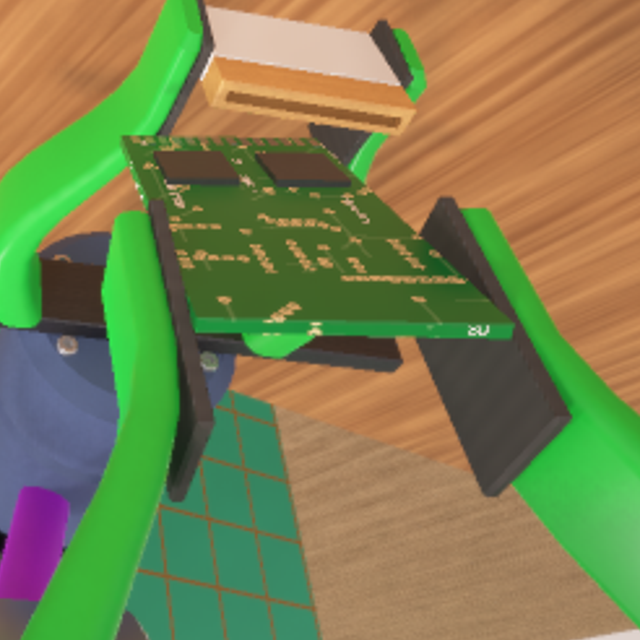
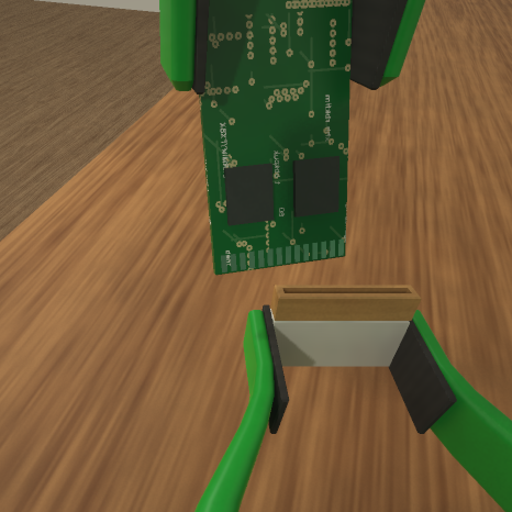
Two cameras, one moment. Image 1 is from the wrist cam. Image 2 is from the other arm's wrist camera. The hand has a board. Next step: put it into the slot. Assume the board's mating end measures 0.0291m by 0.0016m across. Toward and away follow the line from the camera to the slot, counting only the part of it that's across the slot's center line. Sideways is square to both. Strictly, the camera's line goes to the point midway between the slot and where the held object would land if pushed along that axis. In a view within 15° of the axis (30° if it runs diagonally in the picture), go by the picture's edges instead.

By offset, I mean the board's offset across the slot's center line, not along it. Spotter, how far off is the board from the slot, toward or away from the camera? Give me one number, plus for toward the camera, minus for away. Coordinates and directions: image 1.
+9.1 mm
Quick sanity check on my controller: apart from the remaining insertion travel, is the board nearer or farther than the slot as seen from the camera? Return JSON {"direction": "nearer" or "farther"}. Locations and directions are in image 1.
{"direction": "nearer"}
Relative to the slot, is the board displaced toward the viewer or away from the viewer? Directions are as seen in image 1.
Toward the viewer
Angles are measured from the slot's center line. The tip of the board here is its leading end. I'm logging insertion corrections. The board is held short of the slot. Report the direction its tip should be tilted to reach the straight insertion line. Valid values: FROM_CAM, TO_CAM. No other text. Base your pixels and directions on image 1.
TO_CAM
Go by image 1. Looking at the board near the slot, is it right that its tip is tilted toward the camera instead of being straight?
No
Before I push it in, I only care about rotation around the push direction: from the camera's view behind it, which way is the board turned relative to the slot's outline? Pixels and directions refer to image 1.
Counterclockwise
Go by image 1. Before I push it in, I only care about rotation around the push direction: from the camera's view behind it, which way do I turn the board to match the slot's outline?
Clockwise
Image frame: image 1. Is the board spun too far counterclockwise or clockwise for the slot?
Counterclockwise
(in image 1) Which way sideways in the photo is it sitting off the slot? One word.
left
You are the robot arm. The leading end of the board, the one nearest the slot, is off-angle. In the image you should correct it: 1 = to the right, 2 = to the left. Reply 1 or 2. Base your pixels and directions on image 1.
1
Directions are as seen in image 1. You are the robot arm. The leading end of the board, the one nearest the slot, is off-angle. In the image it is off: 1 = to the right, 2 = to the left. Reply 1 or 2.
2
